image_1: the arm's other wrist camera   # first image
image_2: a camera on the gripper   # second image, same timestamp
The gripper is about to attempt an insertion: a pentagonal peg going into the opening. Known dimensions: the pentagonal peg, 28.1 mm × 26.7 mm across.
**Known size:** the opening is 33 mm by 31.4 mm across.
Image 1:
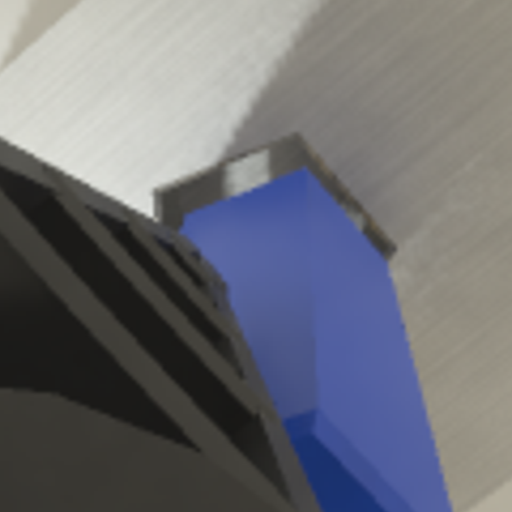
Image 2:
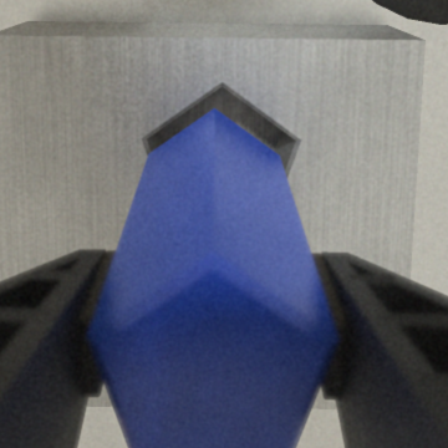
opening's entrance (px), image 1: (265, 257)
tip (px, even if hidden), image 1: (279, 267)
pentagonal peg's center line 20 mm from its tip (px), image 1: (277, 316)
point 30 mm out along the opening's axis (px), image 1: (260, 332)
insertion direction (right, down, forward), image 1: [0.01, -0.18, 0.98]
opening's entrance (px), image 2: (221, 164)
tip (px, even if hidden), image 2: (213, 173)
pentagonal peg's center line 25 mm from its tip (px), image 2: (213, 212)
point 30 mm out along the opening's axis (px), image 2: (222, 209)
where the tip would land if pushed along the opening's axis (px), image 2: (213, 169)
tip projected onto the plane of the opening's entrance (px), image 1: (279, 260)
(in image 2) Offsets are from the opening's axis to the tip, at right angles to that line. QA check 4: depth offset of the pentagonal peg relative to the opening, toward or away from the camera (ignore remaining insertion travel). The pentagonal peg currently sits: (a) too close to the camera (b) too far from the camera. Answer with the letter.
b
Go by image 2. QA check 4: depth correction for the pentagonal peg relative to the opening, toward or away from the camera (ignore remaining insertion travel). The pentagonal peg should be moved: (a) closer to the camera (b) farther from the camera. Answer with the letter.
a
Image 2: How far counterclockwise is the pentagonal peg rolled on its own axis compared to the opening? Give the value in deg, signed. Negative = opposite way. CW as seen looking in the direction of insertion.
0
